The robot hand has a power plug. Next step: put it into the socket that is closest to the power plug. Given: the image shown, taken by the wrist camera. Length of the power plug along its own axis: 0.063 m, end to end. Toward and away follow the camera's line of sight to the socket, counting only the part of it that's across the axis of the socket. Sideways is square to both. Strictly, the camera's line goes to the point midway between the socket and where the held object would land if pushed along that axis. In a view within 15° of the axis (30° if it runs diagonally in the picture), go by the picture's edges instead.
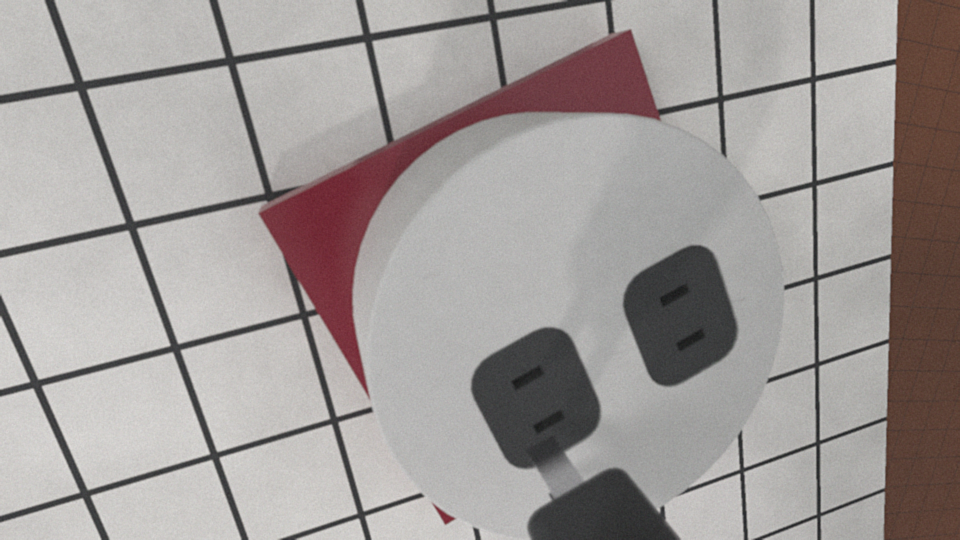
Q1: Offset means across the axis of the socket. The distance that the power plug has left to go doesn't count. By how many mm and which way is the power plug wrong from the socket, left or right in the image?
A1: 6.4 mm left
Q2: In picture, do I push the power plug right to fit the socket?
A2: Yes
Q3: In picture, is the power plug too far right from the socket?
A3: No
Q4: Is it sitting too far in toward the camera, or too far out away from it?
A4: Too far out away from it
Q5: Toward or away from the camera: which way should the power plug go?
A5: Toward the camera
